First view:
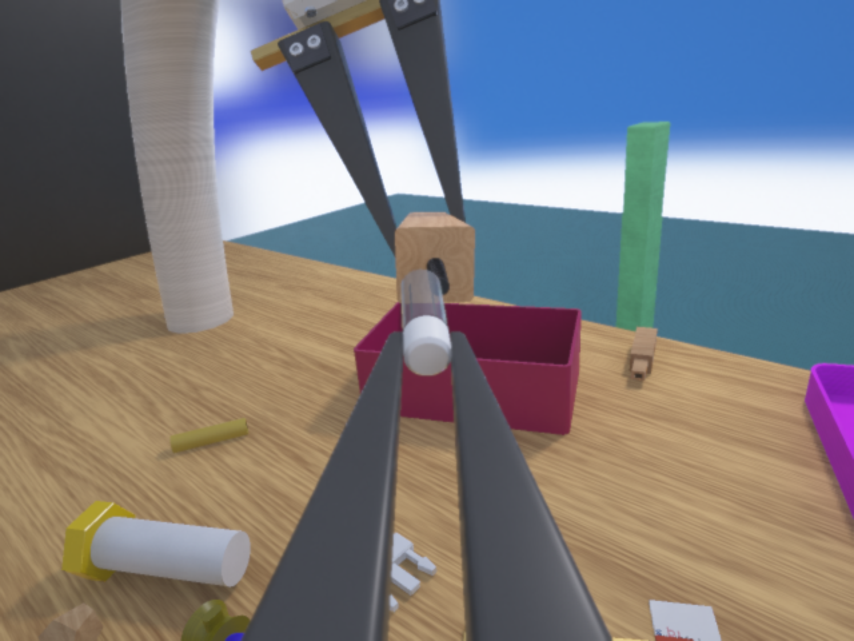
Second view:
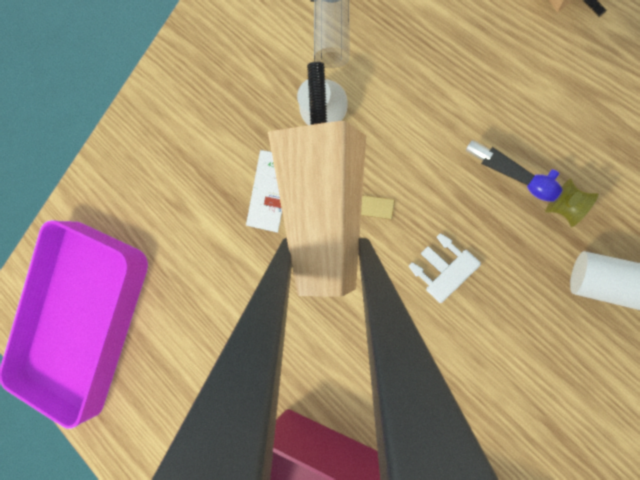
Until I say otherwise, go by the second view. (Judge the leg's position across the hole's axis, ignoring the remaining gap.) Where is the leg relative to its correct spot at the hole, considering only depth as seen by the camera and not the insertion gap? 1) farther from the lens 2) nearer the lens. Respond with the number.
1

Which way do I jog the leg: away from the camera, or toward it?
toward

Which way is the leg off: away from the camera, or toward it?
away

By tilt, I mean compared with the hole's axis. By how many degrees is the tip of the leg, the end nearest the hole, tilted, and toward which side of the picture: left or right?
3° to the left

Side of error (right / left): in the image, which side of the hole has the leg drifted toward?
Left

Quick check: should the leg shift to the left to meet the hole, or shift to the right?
It should shift to the right.

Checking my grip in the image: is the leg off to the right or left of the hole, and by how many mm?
Left, 5.1 mm

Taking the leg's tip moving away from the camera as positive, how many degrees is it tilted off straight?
-11°
